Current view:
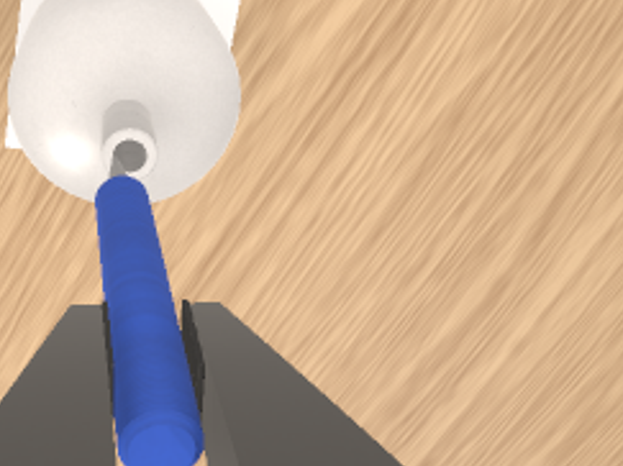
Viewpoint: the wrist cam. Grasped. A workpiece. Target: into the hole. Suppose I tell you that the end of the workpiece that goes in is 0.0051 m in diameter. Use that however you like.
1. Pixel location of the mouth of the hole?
x=129, y=156

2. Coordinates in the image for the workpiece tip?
x=114, y=158

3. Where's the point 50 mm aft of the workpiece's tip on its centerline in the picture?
x=136, y=286

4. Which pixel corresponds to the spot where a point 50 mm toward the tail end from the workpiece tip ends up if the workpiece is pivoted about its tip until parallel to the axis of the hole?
x=120, y=286

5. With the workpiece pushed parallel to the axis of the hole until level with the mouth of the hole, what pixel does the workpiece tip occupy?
x=114, y=156

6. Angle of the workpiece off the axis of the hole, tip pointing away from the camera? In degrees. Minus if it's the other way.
0

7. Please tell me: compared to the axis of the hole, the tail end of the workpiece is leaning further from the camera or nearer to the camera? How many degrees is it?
0 degrees

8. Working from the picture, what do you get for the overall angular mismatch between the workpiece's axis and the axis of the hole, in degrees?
2 degrees
